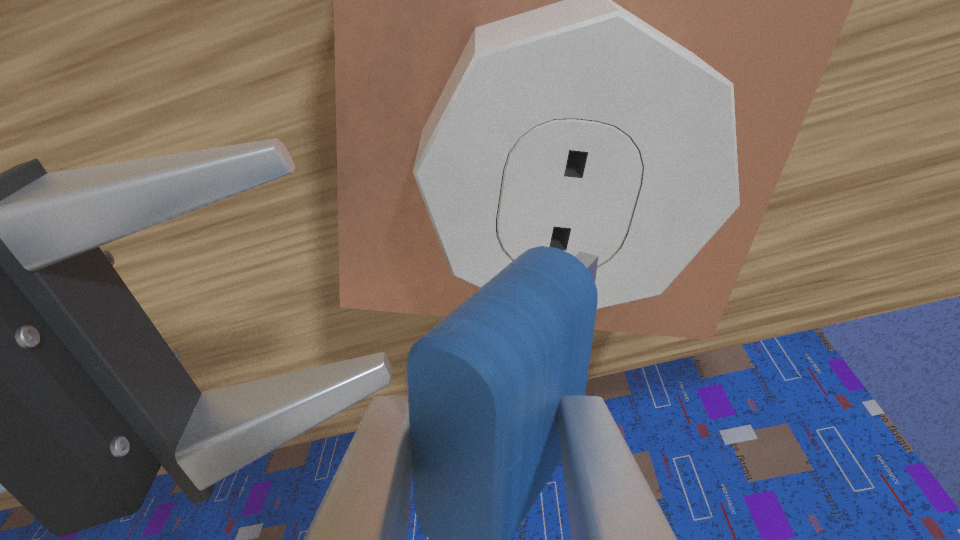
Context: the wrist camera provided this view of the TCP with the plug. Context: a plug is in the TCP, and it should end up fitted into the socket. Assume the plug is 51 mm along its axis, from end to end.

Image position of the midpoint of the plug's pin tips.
(583, 310)

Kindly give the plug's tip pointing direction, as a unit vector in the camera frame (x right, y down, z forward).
[0.52, -0.41, 0.75]

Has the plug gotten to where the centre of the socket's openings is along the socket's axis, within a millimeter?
no

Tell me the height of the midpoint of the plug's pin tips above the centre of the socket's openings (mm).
39.2 mm

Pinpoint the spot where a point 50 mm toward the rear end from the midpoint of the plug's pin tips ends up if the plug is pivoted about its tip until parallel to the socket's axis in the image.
(634, 519)

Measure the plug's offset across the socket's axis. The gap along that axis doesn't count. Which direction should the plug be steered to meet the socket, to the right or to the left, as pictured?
It should be steered to the right.

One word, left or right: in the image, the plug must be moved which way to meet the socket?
right

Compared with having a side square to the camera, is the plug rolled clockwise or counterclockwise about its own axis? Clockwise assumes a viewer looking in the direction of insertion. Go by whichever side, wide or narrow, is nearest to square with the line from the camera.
counterclockwise

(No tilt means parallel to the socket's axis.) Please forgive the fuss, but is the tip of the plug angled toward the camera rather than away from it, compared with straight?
No

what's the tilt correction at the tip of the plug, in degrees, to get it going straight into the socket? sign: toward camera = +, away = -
+14°

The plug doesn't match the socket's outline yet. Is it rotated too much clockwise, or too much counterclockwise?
It's rotated too much counterclockwise.

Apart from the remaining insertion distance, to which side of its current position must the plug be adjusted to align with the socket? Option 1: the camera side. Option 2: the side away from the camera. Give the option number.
1

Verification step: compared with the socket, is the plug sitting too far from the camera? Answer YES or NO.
YES
